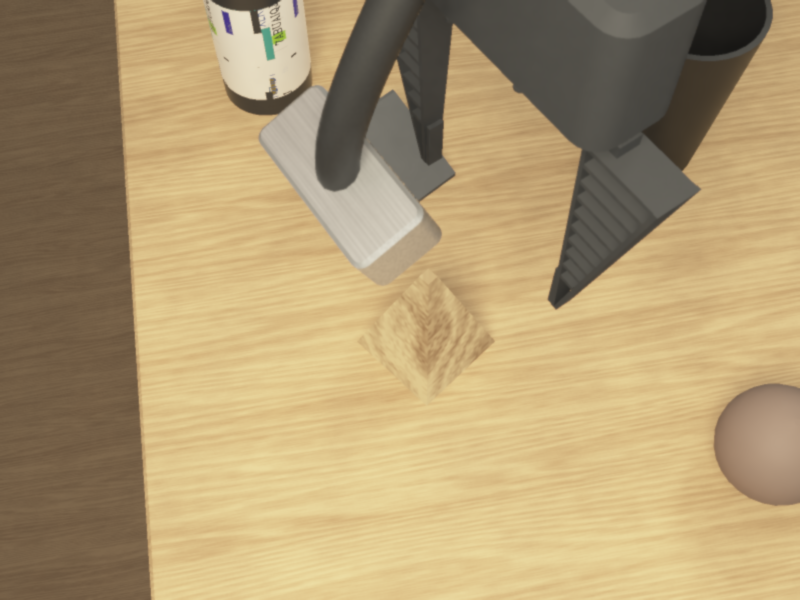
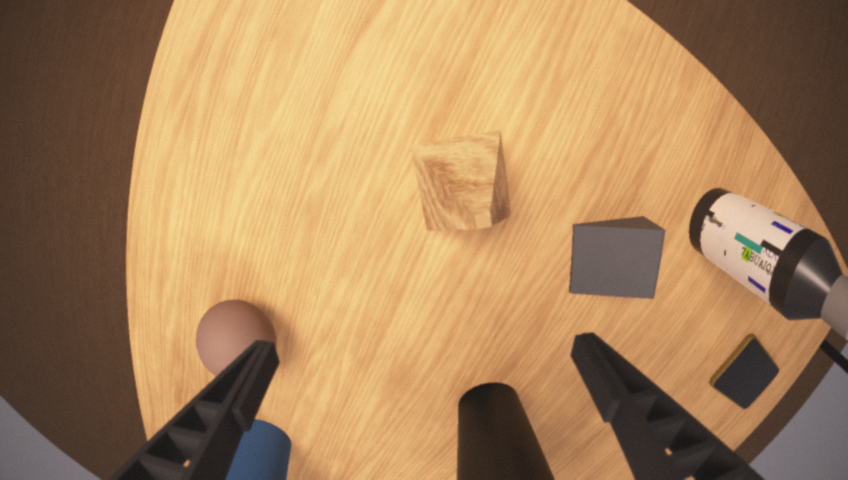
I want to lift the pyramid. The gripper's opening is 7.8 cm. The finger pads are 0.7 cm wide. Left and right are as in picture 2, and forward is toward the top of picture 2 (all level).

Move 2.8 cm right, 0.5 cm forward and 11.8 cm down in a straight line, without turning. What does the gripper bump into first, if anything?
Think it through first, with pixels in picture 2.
Path of the gripper's tip: (424, 354) to (472, 202)
Height above the table: 13.2 cm to 1.4 cm
Nothing is in the way.
Answer: Nothing
